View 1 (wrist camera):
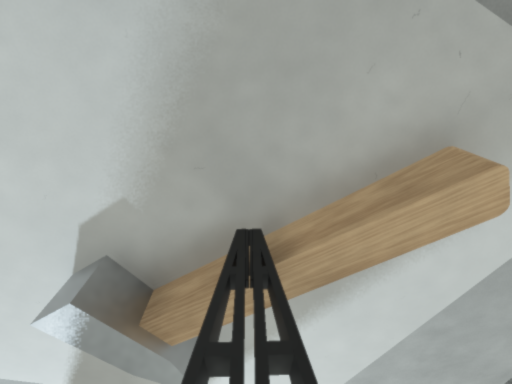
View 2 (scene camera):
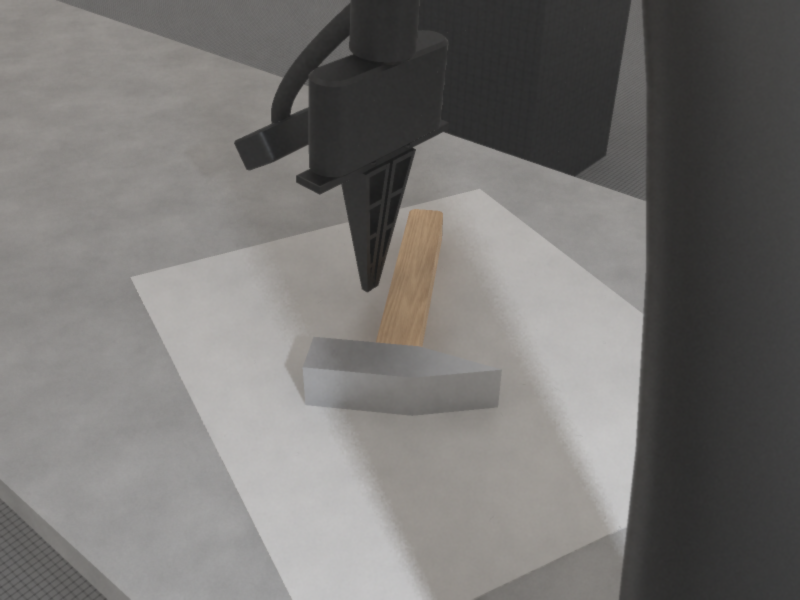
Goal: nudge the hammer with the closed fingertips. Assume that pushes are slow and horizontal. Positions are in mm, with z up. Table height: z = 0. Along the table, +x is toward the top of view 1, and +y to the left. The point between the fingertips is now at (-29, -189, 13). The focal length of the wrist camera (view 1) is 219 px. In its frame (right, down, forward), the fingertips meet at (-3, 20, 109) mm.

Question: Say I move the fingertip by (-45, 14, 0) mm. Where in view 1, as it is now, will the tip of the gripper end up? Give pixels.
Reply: (227, 291)

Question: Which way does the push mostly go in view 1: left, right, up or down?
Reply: down

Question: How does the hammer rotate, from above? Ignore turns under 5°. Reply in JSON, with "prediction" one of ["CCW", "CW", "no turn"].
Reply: {"prediction": "CW"}
